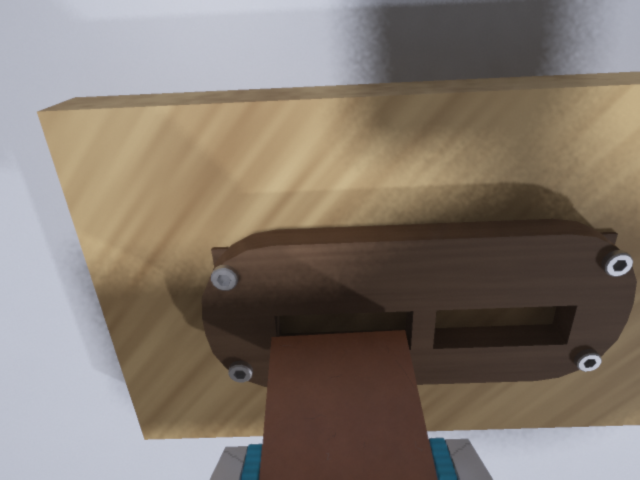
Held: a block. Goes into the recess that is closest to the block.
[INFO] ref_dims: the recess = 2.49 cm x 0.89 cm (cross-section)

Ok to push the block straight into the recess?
No. Tilt the block's tail end 10° to the near side, pivoting on its leading end. Shift the block 1 mm right and 1 mm to the near side. Then push it straight in.
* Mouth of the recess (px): x=344, y=333
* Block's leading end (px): x=338, y=346
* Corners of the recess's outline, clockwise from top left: x=274, y=316, x=413, y=311, x=411, y=349, x=278, y=354
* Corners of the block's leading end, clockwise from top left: x=271, y=336, x=404, y=329, x=402, y=356, x=276, y=362
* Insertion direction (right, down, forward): [0.00, -0.46, 0.89]
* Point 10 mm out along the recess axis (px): x=346, y=372
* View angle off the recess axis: 39°
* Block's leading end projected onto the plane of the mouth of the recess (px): x=338, y=338
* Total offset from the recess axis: 2 mm
